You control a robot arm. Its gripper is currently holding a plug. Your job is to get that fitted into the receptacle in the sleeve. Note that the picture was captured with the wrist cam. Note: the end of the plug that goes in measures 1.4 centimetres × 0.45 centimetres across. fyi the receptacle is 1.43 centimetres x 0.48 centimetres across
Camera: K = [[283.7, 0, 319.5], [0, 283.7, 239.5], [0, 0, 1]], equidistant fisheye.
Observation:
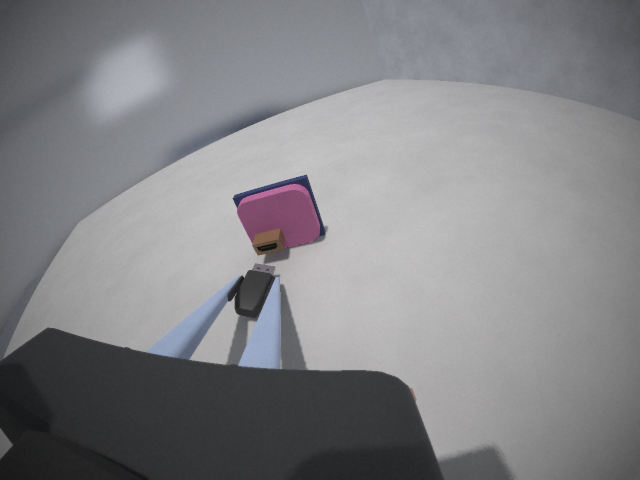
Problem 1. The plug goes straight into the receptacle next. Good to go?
No. Swing the plug's tail end 9° right and 6° towards the camera, pivoting on its tip. Twist it 16° counterclockwise, as seen from its tail end. Shift the plug 1.7 mm left and 5.6 mm towards the camera. Then slide it straight in.

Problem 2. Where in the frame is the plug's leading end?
(265, 266)

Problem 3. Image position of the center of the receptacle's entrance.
(267, 247)

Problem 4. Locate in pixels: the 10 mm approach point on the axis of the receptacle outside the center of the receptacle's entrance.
(265, 257)

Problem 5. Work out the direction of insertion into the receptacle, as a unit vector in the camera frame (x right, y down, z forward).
[0.01, -0.60, 0.80]

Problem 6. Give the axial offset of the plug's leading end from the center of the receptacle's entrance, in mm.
12.9 mm

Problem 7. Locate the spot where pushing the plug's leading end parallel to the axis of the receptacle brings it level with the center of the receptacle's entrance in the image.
(268, 254)

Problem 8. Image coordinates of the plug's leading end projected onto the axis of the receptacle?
(264, 260)

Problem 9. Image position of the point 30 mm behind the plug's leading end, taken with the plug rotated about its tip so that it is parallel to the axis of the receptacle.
(257, 301)
